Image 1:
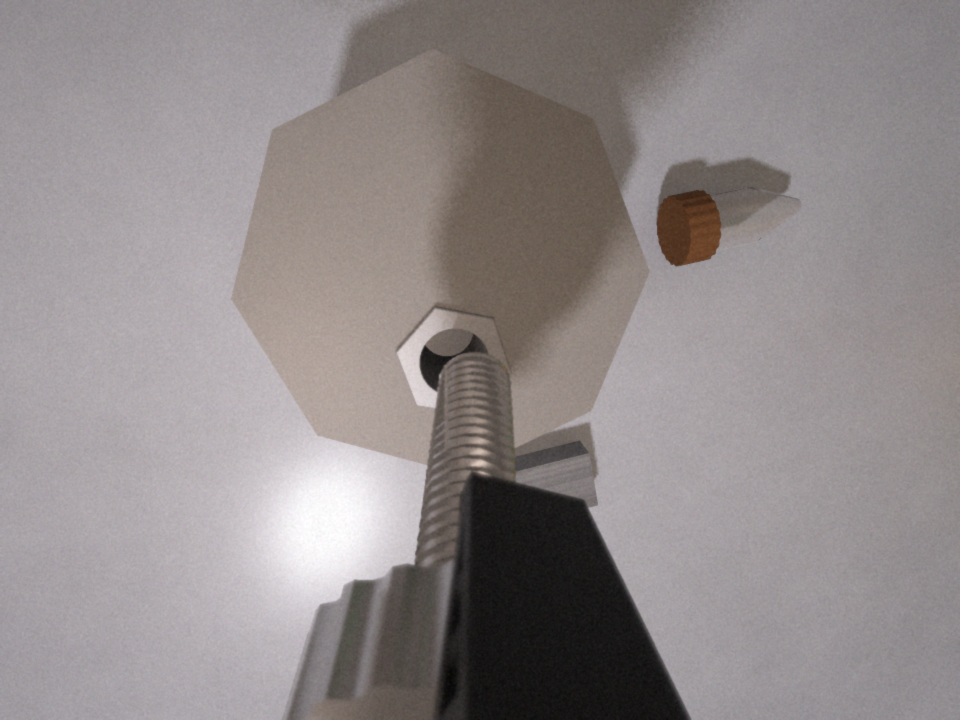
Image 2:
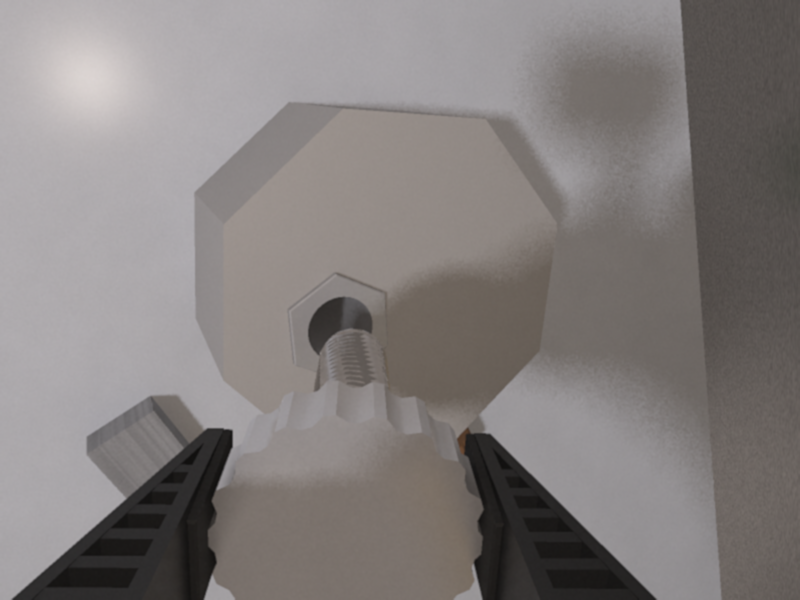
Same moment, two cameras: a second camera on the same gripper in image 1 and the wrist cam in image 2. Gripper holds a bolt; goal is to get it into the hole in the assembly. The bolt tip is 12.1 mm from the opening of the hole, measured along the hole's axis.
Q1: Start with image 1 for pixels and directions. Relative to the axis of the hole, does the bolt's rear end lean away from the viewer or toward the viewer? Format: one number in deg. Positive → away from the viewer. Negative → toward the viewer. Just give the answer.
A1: +17

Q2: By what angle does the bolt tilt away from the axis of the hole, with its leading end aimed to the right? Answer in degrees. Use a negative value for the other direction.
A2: +12

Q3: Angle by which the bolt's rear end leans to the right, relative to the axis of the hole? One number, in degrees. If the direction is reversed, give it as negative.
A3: -12

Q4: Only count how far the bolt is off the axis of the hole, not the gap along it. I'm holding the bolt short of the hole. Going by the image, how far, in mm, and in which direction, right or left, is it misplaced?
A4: 4.2 mm, right

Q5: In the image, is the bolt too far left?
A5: No

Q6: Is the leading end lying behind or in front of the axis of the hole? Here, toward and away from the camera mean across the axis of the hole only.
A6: behind

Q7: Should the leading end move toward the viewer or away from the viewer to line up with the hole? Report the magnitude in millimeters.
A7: toward, 3.0 mm

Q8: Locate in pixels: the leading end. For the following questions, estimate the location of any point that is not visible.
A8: x=475, y=380

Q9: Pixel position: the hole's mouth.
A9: x=454, y=363

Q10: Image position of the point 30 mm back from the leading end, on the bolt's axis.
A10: x=472, y=459

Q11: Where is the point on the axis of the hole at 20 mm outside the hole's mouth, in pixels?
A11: x=459, y=382

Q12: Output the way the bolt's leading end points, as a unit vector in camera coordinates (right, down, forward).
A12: [0.02, -0.56, 0.83]

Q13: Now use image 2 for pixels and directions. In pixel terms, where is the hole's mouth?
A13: x=340, y=329

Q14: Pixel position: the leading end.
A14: x=353, y=359

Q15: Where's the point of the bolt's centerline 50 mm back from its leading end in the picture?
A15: x=350, y=442

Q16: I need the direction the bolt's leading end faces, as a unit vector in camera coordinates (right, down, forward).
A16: [-0.06, -0.28, 0.96]

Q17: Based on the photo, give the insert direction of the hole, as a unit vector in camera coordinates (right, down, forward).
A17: [-0.40, -0.29, 0.87]

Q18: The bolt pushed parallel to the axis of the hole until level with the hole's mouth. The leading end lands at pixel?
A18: x=339, y=345

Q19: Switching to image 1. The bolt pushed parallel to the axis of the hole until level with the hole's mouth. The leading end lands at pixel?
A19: x=471, y=368
